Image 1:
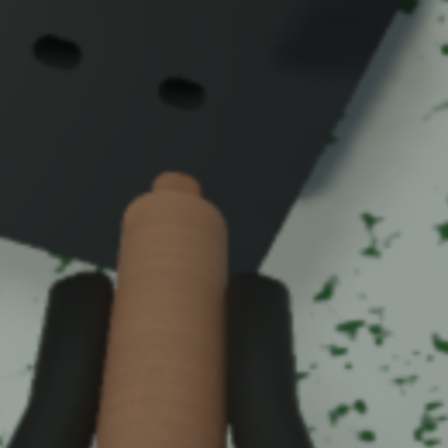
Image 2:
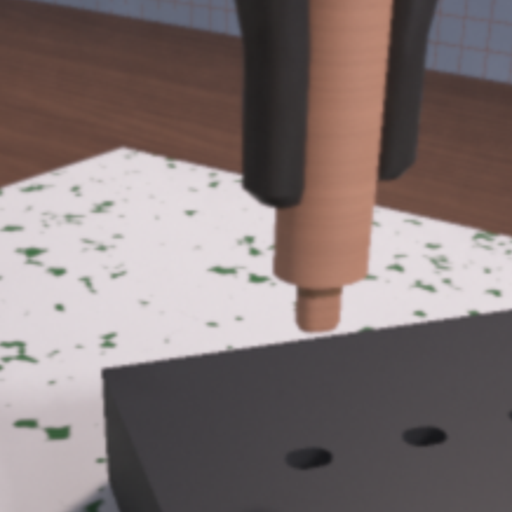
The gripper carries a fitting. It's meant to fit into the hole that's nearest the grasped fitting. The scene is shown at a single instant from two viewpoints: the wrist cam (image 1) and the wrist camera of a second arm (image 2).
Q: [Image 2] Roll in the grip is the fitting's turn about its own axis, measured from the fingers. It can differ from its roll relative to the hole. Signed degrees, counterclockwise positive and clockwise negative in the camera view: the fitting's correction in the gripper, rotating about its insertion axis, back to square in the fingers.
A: 20.9°
